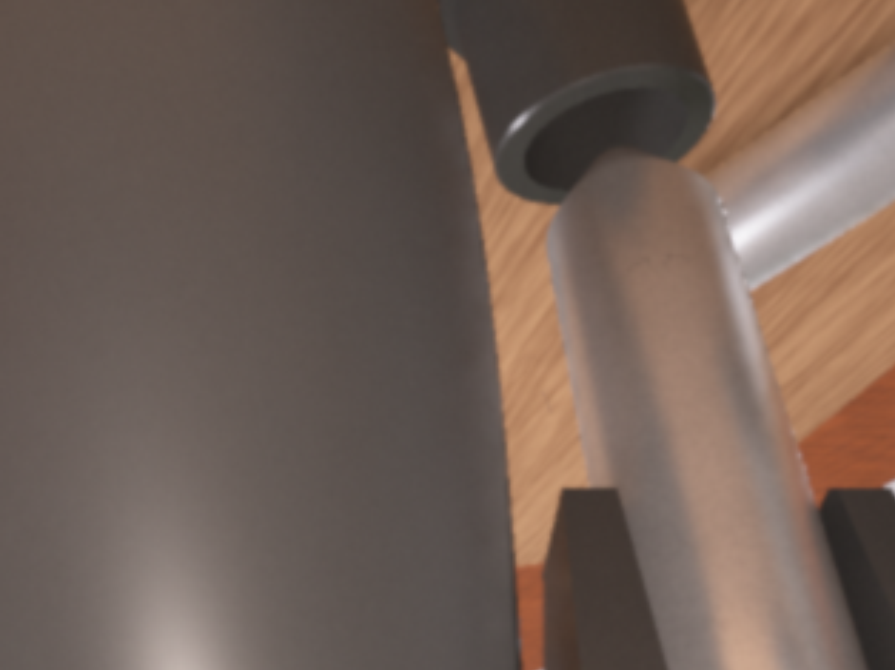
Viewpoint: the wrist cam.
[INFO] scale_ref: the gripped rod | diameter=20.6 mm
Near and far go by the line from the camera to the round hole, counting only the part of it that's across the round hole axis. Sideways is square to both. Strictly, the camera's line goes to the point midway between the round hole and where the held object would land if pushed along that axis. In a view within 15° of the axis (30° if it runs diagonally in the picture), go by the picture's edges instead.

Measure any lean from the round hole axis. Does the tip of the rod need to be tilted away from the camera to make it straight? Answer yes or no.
no
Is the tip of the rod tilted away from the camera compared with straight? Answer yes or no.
yes
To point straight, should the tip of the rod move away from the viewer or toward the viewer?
toward
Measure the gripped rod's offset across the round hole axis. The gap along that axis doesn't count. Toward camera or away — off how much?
3.6 mm toward the camera.
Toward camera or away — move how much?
3.6 mm away from the camera.
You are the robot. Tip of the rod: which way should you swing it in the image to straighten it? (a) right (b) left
b
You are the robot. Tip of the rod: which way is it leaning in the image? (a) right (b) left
a
